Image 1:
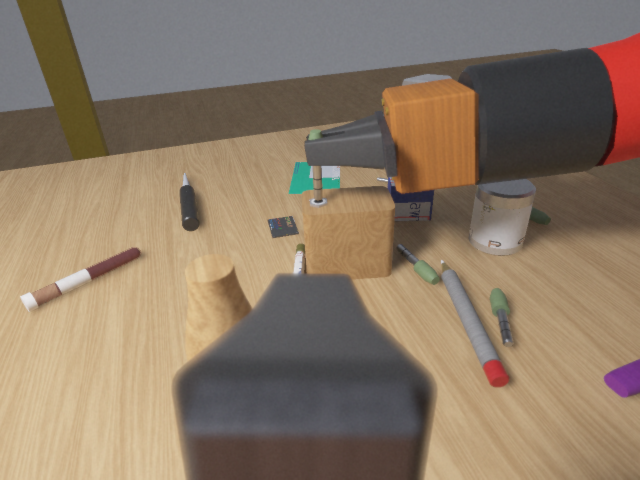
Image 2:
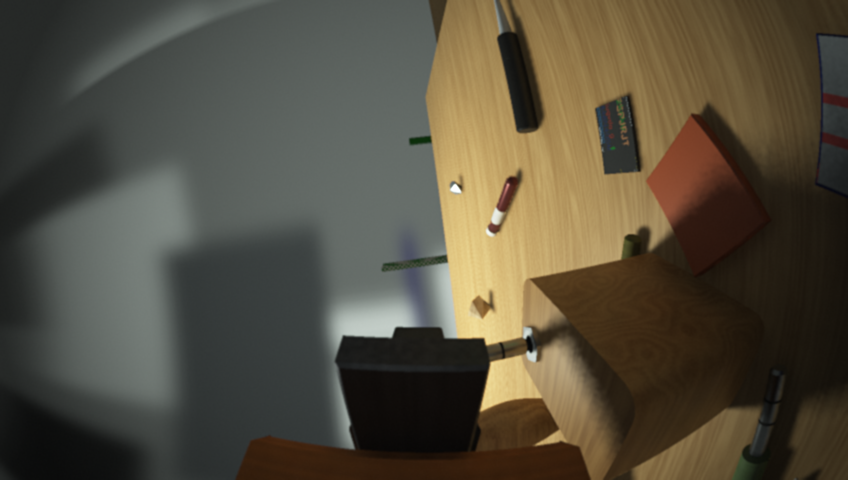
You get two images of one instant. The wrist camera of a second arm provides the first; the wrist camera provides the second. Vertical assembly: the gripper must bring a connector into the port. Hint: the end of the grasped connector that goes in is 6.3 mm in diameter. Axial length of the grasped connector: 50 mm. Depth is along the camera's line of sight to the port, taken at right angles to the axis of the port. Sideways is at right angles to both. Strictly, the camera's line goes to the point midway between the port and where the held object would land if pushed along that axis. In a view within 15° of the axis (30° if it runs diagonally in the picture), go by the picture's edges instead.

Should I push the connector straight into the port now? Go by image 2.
Yes. It's lined up and straight, so guide it straight in.
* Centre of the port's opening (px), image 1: (318, 201)
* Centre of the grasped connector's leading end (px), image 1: (318, 199)
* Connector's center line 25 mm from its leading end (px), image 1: (317, 167)
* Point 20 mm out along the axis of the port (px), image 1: (317, 175)
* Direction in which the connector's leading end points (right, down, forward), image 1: [0.03, 0.84, 0.54]
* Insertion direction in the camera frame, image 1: [0.04, 0.84, 0.53]
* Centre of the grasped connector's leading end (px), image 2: (526, 344)
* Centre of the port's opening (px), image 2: (529, 344)
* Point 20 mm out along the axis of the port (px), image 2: (475, 356)
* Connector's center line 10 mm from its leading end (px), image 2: (499, 351)
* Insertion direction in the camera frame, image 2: [0.99, -0.14, 0.07]
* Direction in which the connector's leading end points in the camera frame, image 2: [0.99, -0.15, 0.07]
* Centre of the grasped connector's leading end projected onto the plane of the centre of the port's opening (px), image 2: (529, 344)
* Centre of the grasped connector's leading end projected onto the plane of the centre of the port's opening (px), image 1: (318, 201)
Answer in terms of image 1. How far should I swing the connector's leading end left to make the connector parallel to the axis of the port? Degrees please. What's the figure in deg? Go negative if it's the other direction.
-1
